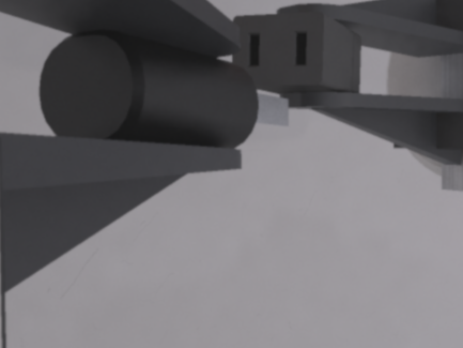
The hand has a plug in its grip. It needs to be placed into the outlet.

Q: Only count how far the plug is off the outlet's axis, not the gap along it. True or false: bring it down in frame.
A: False
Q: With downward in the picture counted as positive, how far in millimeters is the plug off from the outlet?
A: +15.7 mm
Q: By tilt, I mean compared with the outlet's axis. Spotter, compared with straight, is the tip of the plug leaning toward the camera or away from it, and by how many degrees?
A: Toward the camera, 4°
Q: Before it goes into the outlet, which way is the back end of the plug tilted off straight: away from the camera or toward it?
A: The back end is tilted 4° away from the camera.
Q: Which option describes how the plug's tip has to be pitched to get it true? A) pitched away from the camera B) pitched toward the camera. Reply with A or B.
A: A
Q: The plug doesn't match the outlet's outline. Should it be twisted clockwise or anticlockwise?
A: clockwise
